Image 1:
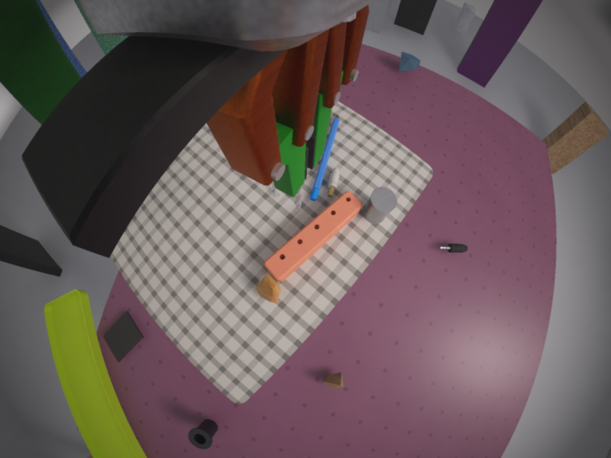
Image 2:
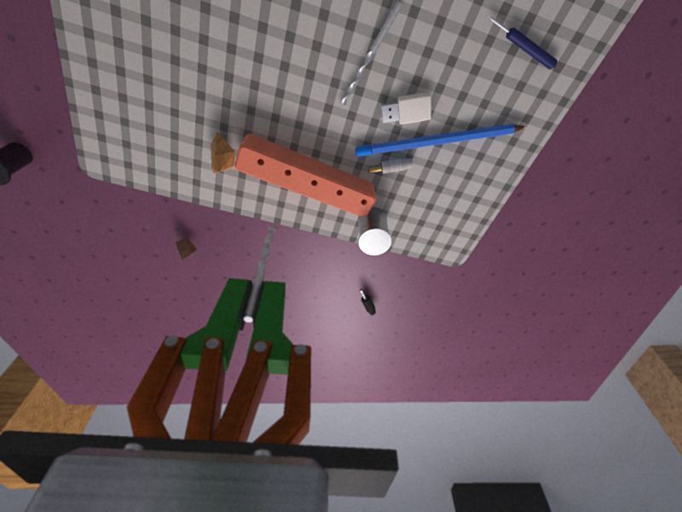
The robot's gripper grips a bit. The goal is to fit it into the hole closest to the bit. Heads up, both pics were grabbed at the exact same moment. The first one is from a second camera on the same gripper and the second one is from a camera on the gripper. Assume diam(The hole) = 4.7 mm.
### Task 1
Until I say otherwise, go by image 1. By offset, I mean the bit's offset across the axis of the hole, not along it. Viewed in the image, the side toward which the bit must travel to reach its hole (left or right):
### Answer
Right
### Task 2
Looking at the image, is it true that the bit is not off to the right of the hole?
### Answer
Yes
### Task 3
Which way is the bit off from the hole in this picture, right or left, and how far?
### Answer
Left, 1.4 mm
